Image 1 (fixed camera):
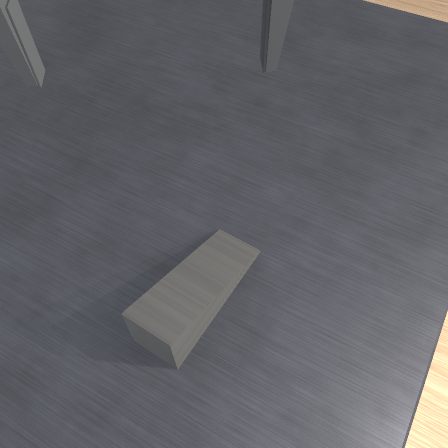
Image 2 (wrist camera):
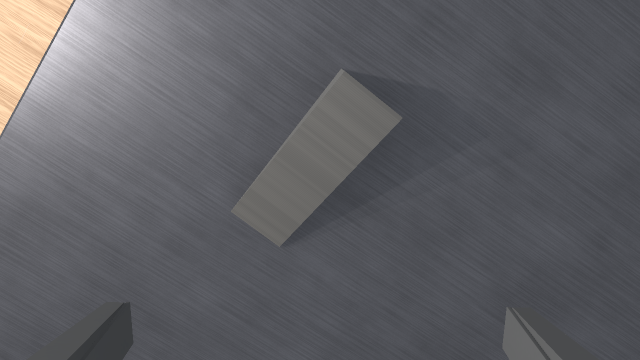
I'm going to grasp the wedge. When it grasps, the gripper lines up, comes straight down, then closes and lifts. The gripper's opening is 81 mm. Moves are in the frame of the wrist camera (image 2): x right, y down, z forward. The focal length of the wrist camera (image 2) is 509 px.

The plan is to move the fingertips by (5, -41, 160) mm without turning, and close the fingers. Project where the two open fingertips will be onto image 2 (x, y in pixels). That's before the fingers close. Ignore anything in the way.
(251, 160) and (404, 162)

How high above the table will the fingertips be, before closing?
26 mm

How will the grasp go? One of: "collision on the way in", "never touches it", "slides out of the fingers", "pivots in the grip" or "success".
slides out of the fingers

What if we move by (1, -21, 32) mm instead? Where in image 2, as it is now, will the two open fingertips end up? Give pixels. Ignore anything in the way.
(179, 214) and (467, 218)
